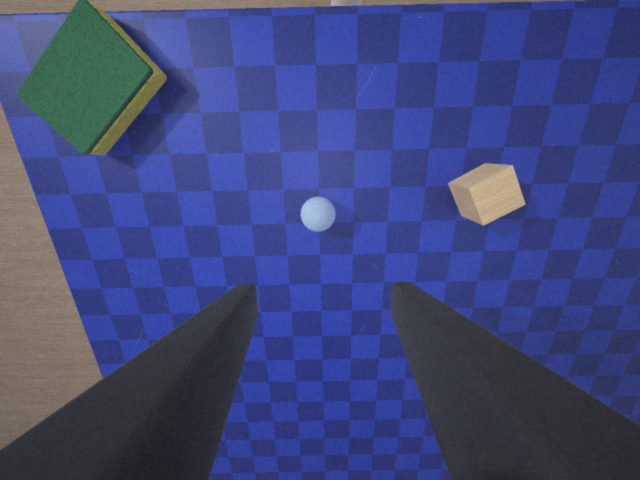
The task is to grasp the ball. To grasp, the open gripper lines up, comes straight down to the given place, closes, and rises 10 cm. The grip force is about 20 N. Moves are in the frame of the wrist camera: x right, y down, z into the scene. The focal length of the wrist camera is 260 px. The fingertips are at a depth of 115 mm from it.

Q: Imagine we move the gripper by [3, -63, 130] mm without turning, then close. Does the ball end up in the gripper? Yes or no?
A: No
